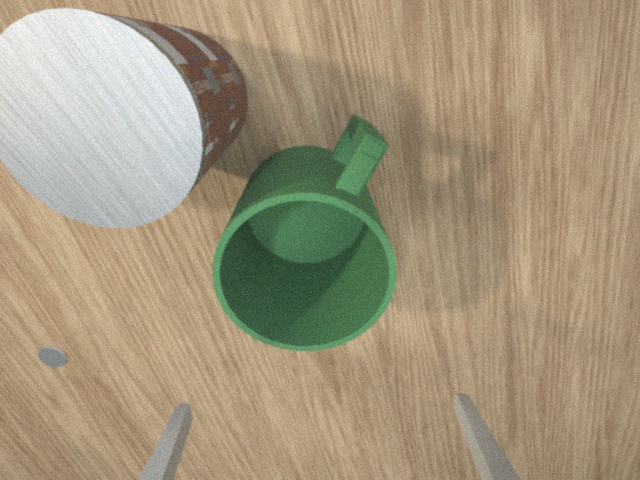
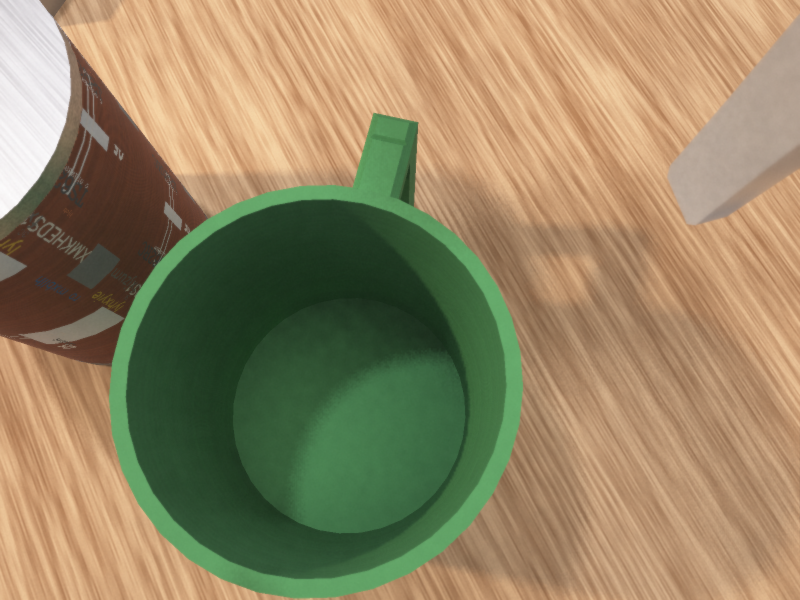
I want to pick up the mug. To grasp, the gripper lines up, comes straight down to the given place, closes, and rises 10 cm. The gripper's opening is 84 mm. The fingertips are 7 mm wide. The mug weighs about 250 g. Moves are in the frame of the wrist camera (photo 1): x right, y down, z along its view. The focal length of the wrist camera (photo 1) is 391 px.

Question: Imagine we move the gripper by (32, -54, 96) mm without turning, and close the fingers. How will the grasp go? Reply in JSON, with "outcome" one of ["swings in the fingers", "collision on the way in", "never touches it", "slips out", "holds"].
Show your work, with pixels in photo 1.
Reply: Open fingertips: (305, 240) and (453, 235)
Their height above the table: 52 mm
Way in: clear.
The fingers overlap it by 40 mm from their tips.
Width at the pads: 4 mm
Once gripped, the pads press on it about 5° from head-on.
Weight: about 250 g
Center of mass: (310, 224), 39 mm horizontally from the middle of where it's gripped
The pads can hold that.
Answer: {"outcome": "holds"}

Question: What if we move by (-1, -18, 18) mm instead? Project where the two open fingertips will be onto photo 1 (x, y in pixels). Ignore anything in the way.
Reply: (205, 339) and (435, 331)
